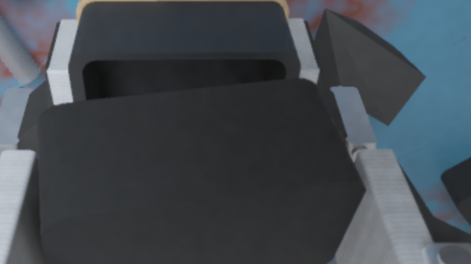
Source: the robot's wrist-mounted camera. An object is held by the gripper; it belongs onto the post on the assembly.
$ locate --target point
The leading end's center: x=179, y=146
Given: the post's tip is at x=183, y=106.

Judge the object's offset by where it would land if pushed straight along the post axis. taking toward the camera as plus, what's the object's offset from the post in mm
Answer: +3 mm
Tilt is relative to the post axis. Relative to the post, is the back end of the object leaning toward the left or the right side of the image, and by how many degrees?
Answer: Toward the right side, 9.4 degrees
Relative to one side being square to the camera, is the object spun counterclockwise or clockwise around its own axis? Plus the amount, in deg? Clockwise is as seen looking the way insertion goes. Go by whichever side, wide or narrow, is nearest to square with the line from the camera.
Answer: 10.5° clockwise
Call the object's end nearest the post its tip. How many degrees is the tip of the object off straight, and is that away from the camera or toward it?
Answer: 9.4°, toward the camera
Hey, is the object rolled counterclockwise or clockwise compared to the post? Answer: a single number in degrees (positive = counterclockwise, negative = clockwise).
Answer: -0.4
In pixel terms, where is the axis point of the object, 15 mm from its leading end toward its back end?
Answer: x=194, y=206
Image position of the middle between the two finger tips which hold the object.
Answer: x=194, y=197
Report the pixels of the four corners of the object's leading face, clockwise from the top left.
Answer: x=30, y=105, x=325, y=73, x=292, y=176, x=58, y=206
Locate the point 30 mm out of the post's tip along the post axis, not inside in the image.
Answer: x=186, y=200
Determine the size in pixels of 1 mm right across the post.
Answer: 4.4
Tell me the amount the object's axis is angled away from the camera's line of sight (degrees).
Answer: 49.4
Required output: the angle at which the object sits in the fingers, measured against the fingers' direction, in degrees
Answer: 13.3
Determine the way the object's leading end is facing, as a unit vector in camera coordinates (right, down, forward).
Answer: [-0.17, -0.81, 0.57]
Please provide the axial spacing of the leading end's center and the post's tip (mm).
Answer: 17
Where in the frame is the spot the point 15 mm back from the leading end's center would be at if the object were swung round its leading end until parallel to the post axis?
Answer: x=180, y=199
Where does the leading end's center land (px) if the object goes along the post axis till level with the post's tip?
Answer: x=179, y=96
